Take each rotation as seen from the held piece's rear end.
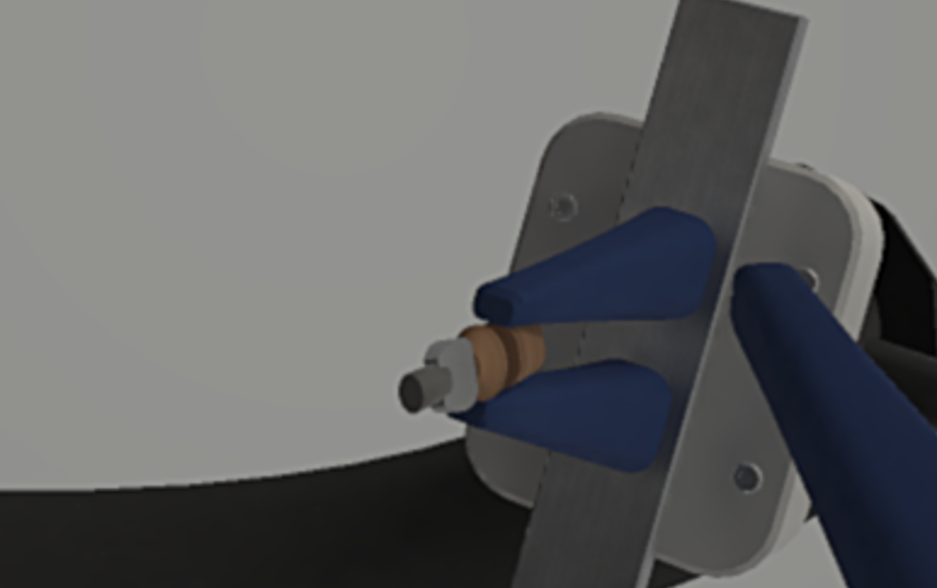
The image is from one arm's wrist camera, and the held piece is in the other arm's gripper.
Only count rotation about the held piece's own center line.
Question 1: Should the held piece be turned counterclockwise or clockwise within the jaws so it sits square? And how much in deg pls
25° counterclockwise
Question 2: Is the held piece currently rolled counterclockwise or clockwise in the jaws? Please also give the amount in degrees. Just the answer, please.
25° clockwise
